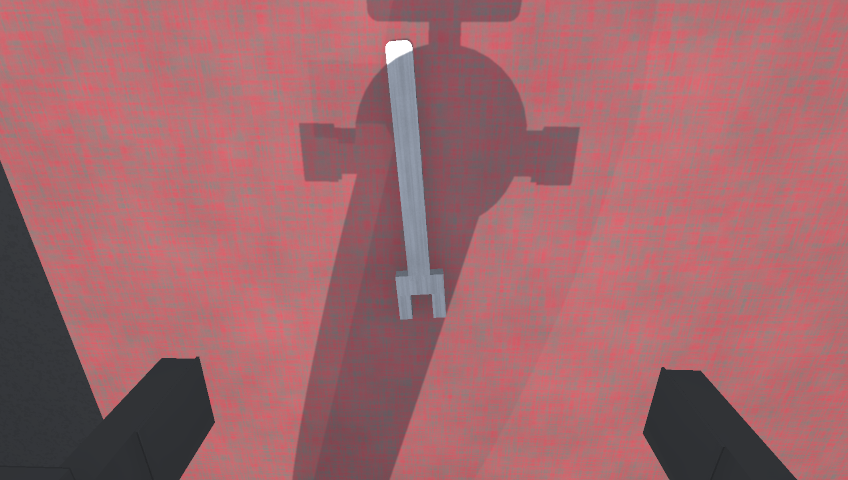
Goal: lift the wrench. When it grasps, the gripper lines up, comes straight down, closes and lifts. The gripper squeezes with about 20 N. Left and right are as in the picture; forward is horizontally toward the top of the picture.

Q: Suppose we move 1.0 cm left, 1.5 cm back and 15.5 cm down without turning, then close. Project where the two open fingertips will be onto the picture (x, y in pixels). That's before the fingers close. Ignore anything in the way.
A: (330, 219) and (498, 222)

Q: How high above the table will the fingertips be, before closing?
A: 0.6 cm

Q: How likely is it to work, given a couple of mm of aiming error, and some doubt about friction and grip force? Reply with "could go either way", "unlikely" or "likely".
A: could go either way
